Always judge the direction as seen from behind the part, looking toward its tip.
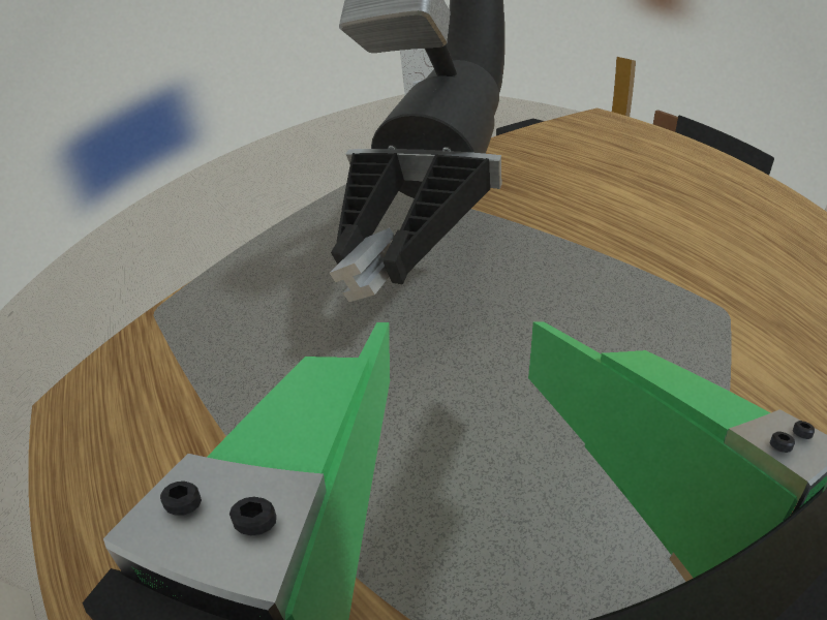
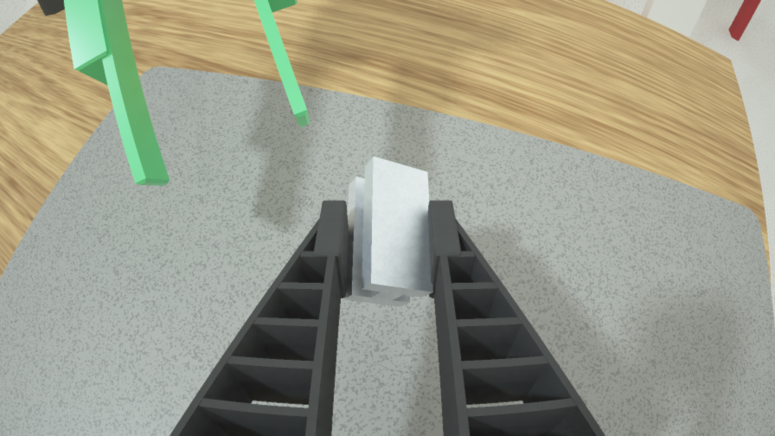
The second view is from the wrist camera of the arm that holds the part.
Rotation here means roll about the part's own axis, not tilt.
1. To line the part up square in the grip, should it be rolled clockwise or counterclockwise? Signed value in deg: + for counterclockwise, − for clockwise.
27

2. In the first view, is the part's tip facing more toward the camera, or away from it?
Toward

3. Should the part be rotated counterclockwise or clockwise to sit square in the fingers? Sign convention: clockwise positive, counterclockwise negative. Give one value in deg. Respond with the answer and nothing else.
-27
